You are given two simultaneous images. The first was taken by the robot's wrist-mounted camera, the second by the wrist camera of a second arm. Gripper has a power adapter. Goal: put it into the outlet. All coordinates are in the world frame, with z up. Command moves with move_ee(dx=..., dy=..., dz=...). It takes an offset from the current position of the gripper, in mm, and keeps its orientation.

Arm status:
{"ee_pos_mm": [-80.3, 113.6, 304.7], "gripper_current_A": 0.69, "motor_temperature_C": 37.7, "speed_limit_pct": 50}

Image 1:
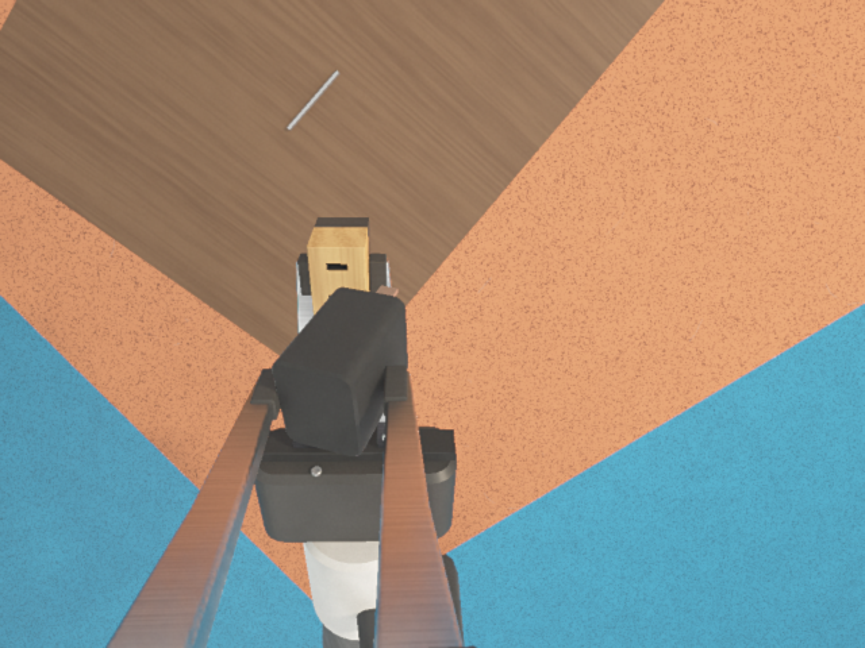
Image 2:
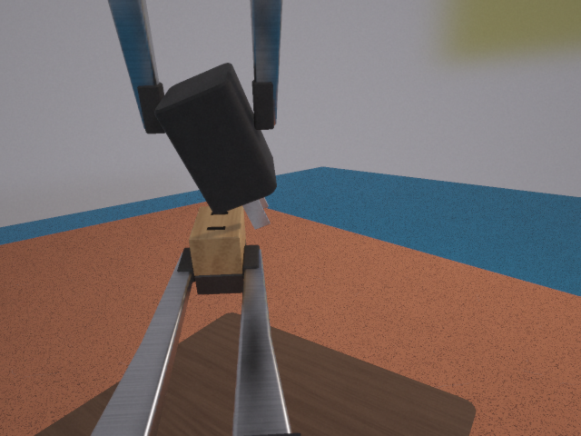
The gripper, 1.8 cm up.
move_ee(dx=0.0, dy=0.0, dz=18.0)
